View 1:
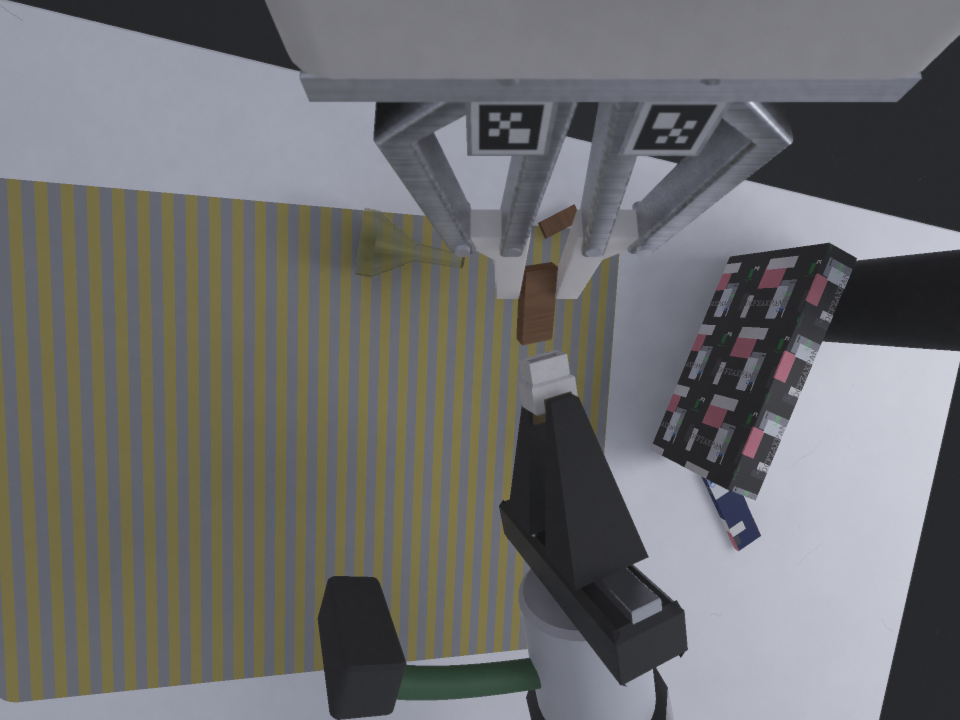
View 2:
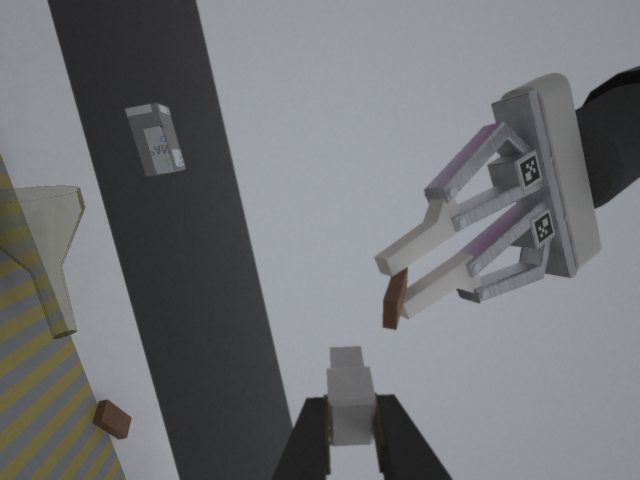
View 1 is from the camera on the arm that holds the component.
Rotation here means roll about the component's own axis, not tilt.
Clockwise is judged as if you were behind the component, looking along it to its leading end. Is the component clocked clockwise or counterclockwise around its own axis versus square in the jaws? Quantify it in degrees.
Counterclockwise, 20.9 degrees
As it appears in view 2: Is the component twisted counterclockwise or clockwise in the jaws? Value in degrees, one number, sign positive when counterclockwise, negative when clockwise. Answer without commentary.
-20.9
